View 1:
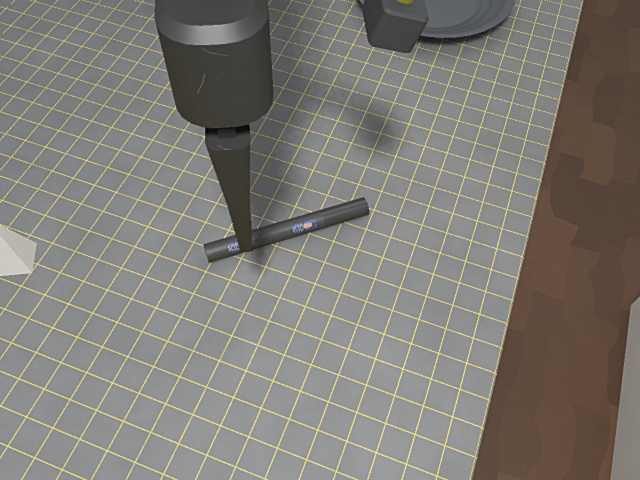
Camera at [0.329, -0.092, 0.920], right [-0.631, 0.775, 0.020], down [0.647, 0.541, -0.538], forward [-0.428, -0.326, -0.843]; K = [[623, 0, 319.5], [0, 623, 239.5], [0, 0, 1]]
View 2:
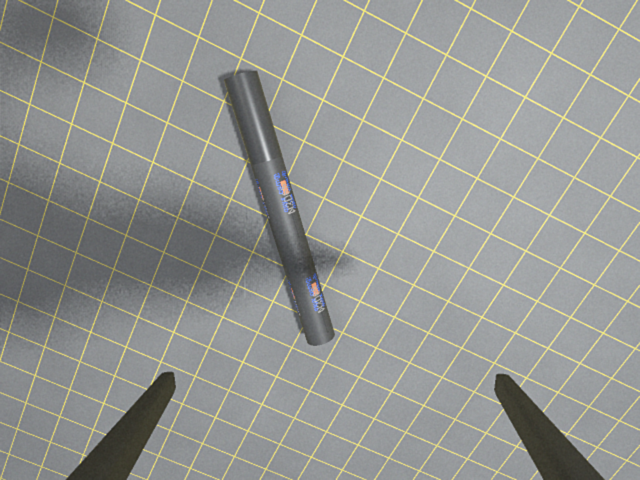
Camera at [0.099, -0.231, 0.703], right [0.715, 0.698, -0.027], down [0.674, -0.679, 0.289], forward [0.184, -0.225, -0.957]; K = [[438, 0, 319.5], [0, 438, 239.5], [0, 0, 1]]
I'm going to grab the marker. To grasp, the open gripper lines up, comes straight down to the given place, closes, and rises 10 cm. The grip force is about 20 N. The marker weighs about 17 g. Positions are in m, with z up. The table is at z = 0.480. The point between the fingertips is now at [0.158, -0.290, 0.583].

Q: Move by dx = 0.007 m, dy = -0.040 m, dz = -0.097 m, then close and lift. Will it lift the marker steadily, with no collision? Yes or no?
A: Yes

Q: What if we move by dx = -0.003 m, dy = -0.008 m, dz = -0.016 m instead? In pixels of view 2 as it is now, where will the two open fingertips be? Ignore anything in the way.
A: [170, 363] and [455, 364]

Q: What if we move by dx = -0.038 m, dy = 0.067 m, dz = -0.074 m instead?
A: [262, 130] and [499, 128]

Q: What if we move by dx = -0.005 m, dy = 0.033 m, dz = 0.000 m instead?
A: [231, 303] and [573, 303]

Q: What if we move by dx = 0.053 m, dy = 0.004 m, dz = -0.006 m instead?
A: [304, 458] and [596, 461]

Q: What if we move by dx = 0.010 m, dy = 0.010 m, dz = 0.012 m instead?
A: [209, 404] and [561, 407]

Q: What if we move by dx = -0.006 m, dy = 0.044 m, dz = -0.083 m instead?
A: [282, 213] and [497, 212]

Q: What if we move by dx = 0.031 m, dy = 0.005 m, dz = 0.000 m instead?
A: [257, 428] and [569, 431]
